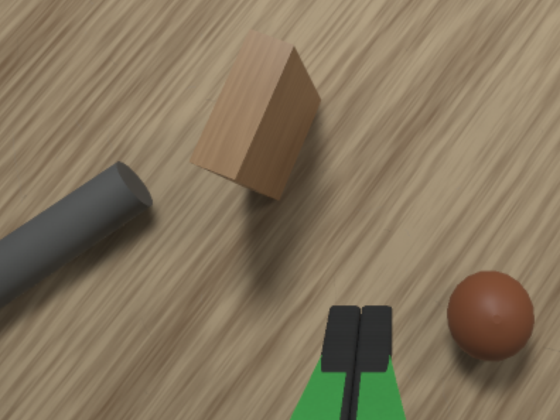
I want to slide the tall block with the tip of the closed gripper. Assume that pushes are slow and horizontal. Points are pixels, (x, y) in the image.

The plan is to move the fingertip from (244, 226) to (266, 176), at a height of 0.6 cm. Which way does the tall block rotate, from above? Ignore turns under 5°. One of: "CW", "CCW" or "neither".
neither

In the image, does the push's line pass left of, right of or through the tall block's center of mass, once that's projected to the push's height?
Through it

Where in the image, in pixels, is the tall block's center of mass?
(266, 125)

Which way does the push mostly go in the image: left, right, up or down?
up
